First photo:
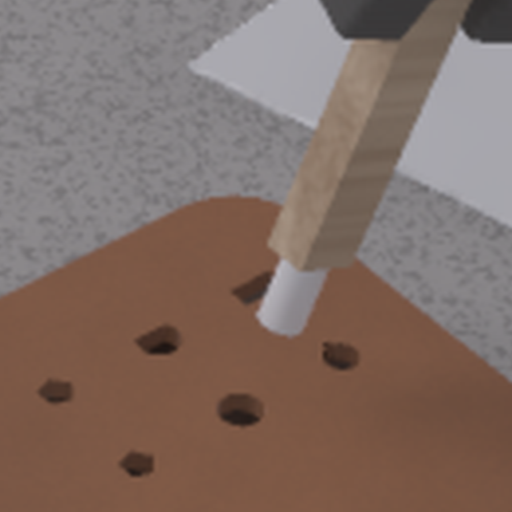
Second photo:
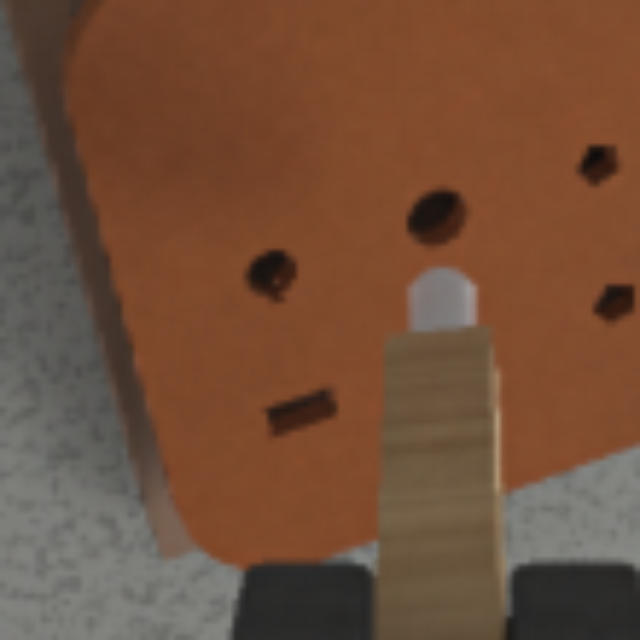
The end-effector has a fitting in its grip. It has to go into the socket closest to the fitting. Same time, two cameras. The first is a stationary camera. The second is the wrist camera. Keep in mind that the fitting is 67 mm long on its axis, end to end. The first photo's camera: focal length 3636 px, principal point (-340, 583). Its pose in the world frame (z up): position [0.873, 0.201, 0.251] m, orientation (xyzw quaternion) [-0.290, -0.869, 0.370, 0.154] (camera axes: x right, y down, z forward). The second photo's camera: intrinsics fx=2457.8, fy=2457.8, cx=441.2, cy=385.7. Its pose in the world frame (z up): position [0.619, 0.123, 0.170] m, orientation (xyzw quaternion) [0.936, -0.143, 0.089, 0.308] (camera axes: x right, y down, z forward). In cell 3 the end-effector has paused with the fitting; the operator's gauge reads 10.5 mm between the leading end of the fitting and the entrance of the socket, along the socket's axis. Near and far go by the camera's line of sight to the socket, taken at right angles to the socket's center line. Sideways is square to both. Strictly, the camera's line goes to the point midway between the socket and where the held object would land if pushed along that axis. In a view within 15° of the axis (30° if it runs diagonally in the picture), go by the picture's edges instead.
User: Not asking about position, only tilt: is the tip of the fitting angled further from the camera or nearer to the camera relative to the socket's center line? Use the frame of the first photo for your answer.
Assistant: nearer
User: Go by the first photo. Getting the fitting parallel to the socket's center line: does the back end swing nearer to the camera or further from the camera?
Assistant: nearer
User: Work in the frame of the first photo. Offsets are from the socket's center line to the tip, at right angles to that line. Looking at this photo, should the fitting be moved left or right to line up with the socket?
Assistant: It should be moved left.
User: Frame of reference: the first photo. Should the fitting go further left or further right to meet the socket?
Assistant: left
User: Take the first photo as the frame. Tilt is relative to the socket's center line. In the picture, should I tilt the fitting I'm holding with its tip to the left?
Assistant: No
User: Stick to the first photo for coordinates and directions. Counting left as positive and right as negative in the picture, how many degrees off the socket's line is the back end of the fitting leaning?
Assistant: -15°
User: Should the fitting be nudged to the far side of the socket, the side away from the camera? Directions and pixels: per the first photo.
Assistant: No
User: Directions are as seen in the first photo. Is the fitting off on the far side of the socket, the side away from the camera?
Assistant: Yes
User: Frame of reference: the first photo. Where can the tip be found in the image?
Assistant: (279, 323)
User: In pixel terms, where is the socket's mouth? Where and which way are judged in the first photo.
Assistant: (240, 409)
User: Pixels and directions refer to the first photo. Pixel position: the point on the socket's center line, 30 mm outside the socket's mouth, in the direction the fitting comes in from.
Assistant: (264, 186)
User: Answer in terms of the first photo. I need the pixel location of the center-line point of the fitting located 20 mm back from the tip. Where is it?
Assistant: (353, 154)
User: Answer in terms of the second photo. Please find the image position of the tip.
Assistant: (442, 294)
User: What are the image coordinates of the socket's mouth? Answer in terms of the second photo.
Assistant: (437, 218)
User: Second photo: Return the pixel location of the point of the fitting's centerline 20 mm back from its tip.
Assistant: (442, 462)
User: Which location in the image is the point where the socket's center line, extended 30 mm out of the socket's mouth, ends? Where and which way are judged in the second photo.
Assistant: (596, 425)
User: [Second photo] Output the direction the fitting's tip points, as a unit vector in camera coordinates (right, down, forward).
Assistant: [0.00, -0.59, 0.81]
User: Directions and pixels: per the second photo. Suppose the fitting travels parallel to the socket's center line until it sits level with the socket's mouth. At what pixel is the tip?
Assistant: (393, 227)
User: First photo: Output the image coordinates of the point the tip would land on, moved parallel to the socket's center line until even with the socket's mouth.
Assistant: (271, 398)
